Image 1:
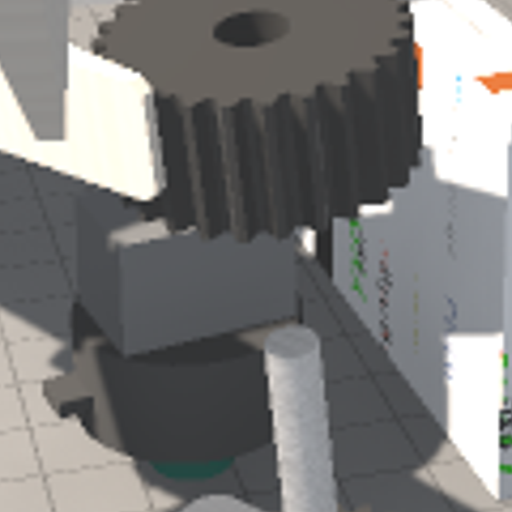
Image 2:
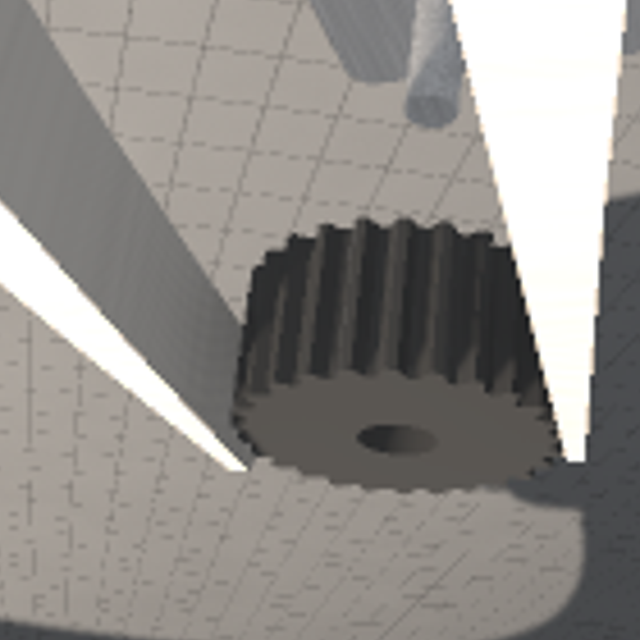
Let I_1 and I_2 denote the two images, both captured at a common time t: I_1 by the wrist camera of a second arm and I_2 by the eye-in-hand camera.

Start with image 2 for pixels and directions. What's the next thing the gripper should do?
It's lined up and straight, so push it straight on.
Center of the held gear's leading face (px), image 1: (267, 157)
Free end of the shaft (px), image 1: (291, 342)
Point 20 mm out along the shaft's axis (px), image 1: (277, 221)
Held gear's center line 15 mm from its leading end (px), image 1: (255, 58)
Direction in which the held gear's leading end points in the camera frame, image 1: [0.08, 0.87, 0.49]
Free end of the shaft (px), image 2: (431, 112)
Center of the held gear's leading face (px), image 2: (408, 301)
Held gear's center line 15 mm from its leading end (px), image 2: (400, 407)
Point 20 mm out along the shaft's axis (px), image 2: (420, 230)
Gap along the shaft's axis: 30.7 mm
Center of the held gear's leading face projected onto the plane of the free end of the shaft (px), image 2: (425, 114)
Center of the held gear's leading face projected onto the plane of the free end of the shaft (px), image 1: (288, 345)
